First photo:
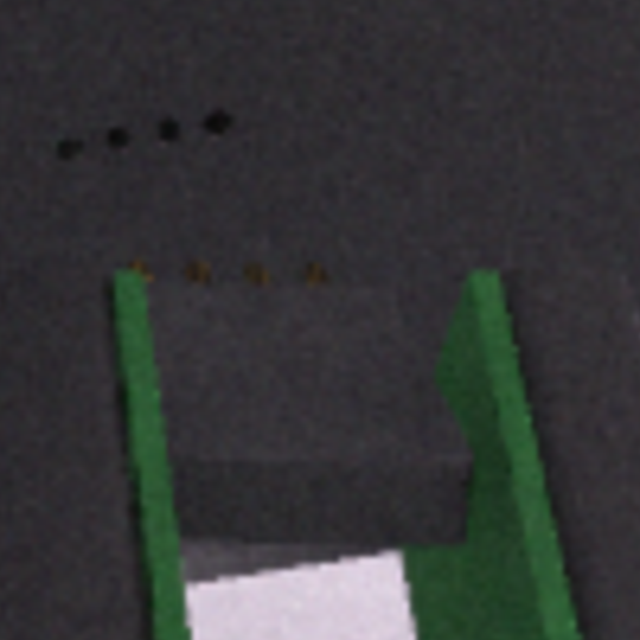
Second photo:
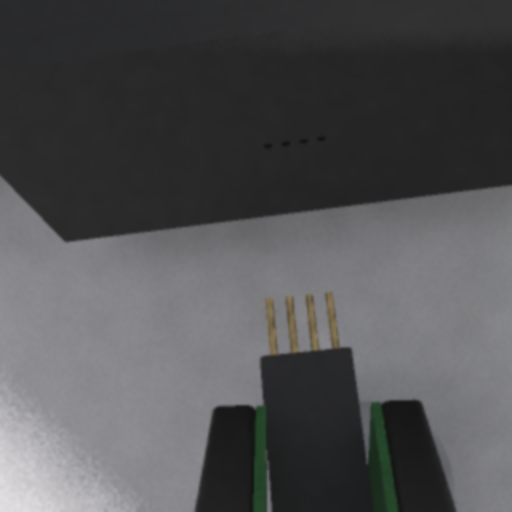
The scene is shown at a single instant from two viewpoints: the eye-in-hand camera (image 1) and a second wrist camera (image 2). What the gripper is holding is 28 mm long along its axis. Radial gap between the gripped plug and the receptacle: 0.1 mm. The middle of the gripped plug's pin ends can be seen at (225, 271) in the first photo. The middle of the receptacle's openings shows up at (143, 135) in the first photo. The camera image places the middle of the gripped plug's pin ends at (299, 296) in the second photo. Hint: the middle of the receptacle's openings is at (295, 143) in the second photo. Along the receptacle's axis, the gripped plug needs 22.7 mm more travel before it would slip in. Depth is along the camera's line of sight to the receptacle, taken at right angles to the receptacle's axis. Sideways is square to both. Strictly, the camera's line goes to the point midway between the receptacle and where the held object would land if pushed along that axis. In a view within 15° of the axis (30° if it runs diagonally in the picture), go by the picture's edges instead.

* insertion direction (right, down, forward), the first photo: [0.03, -0.38, 0.92]
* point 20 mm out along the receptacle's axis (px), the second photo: (303, 275)
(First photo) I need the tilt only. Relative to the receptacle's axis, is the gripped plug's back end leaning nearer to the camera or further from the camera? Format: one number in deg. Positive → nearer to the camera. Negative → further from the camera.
2
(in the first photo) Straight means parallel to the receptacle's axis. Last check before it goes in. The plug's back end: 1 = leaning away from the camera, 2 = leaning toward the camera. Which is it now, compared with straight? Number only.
2
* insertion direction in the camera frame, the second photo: [-0.08, -0.84, 0.53]
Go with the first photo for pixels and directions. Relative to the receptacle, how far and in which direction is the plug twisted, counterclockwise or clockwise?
It's twisted 10° clockwise.
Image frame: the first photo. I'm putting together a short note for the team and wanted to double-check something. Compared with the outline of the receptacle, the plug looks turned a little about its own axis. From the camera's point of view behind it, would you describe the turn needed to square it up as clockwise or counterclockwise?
Counterclockwise
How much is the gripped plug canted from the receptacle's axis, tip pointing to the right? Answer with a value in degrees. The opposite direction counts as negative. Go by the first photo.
2
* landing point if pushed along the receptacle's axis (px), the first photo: (156, 133)
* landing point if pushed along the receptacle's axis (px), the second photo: (290, 143)
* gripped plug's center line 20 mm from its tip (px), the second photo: (316, 462)
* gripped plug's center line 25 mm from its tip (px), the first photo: (299, 468)
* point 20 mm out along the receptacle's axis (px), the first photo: (200, 255)
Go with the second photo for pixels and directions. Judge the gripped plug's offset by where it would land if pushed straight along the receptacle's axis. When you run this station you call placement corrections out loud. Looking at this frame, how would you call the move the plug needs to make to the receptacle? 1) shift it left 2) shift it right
2
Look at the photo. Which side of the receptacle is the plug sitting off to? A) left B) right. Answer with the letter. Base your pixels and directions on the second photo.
A
